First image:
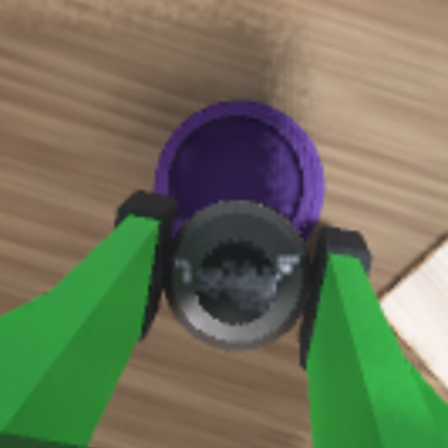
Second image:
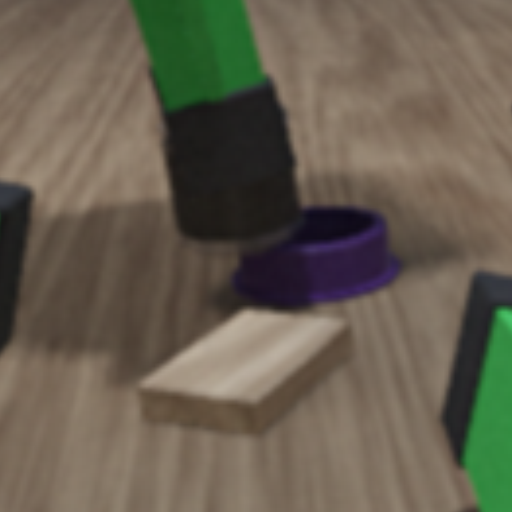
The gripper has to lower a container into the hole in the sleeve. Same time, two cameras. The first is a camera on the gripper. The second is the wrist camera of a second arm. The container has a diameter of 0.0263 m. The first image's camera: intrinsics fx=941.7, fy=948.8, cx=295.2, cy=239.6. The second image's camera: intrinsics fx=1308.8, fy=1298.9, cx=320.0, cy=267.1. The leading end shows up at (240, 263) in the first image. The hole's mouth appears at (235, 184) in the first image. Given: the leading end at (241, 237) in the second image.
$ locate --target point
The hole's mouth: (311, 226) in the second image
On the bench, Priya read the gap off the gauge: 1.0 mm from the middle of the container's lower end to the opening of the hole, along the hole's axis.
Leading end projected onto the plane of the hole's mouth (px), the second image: (242, 241)
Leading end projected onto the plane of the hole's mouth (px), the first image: (240, 263)

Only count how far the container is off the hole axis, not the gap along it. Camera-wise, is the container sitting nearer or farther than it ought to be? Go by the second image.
nearer

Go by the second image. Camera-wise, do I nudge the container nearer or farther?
farther

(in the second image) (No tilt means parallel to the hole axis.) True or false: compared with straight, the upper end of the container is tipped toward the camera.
True
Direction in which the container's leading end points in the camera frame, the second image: [0.12, 0.91, 0.39]
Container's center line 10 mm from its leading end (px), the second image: (234, 192)
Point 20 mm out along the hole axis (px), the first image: (227, 178)
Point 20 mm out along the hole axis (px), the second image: (302, 136)

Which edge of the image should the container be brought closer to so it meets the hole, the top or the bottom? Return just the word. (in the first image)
top

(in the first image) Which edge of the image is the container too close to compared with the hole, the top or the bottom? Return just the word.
bottom
